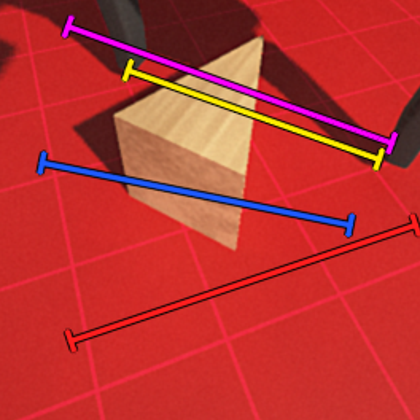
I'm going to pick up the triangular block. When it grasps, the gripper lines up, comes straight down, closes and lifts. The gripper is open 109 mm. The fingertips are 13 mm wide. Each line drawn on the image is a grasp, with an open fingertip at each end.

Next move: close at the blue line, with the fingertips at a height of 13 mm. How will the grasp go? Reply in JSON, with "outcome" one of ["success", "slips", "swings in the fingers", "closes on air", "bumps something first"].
{"outcome": "success"}
